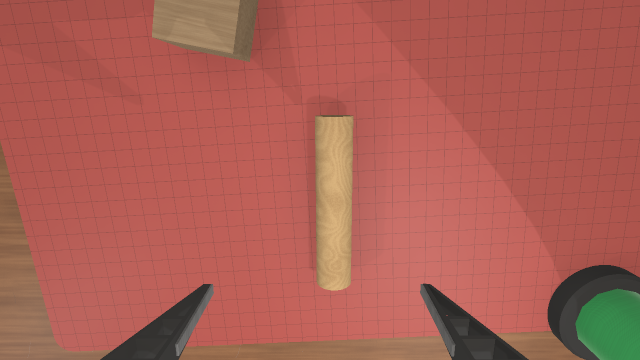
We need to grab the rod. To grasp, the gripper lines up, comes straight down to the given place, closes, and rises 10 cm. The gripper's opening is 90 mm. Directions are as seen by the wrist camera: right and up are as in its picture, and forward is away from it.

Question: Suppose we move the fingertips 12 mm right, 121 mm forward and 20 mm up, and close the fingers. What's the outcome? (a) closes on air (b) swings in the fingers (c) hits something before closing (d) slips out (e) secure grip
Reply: a
